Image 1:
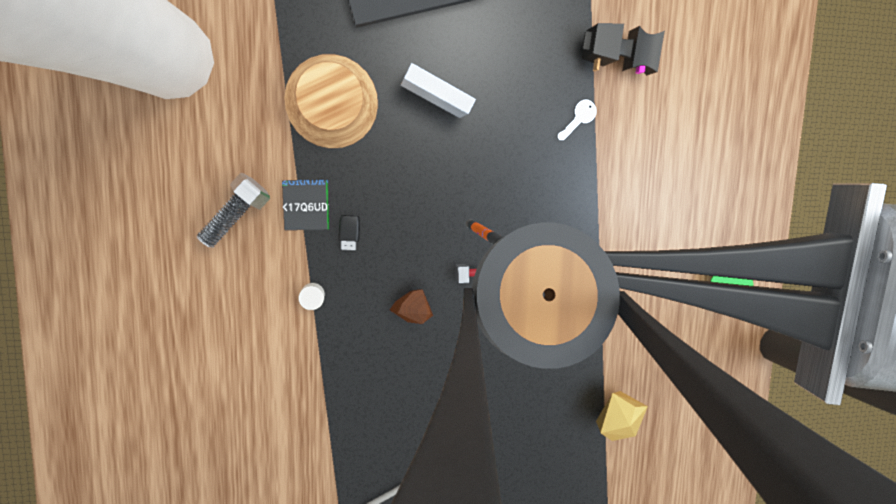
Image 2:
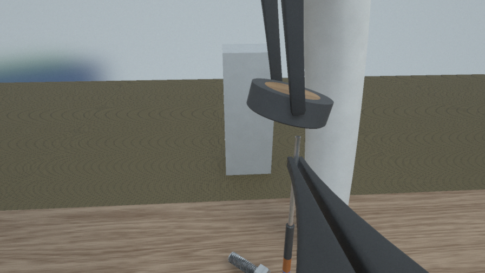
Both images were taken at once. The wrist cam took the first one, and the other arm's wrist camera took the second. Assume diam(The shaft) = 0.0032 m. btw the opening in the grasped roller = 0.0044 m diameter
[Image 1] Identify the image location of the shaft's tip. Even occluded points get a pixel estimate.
(542, 268)
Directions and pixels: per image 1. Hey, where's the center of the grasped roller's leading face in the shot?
(538, 294)
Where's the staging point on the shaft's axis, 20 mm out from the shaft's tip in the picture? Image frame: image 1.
(560, 279)
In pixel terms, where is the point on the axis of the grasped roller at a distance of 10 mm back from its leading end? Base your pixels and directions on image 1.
(545, 294)
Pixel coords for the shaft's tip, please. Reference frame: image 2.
(298, 136)
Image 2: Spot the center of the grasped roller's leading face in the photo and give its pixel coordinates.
(285, 113)
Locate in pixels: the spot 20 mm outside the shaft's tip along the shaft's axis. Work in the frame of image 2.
(300, 103)
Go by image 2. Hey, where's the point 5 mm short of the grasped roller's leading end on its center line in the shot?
(287, 105)
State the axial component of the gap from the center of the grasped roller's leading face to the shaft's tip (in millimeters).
12.7 mm
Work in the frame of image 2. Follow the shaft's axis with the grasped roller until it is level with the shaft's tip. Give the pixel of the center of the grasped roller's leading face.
(284, 133)
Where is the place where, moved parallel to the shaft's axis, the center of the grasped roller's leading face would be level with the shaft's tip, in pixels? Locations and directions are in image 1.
(528, 287)
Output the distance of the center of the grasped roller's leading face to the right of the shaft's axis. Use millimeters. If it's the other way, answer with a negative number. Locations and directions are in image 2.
-8.2
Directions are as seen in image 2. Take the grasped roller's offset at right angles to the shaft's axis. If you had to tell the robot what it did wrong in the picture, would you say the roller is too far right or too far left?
I'd say it's too far left.
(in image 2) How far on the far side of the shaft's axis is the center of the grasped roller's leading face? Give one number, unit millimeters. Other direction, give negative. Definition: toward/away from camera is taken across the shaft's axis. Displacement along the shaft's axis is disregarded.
3.2
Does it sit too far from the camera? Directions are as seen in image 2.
Yes.
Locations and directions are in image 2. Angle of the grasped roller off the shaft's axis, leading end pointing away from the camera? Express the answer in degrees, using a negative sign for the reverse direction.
-6
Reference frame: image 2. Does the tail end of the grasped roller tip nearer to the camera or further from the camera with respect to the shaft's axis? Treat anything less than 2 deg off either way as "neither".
Further
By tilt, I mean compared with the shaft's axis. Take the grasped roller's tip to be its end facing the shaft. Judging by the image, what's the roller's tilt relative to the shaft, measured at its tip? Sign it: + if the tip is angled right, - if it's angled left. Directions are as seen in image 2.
-12°
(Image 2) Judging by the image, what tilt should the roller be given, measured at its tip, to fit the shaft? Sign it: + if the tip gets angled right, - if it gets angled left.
12°
